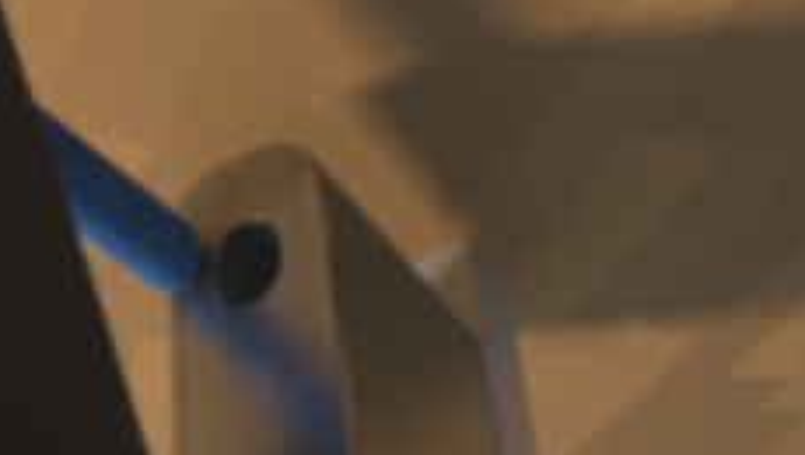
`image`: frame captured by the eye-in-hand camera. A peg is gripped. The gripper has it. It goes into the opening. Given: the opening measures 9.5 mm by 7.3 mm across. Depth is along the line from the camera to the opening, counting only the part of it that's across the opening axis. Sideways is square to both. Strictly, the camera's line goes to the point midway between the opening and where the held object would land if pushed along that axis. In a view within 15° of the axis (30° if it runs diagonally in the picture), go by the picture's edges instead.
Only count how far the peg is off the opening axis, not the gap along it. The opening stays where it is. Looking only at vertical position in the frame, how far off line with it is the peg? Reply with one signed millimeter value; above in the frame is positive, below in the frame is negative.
-4.3 mm
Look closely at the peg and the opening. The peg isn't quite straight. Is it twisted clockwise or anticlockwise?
anticlockwise
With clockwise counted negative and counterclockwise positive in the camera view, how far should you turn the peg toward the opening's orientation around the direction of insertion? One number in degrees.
-9°
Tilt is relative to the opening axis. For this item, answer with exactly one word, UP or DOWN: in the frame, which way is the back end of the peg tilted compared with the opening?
DOWN
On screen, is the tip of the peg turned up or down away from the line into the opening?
up
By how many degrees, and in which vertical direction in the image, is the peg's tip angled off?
3° up
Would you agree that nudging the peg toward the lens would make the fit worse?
No
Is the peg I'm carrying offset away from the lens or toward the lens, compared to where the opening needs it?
It's offset away from the lens.
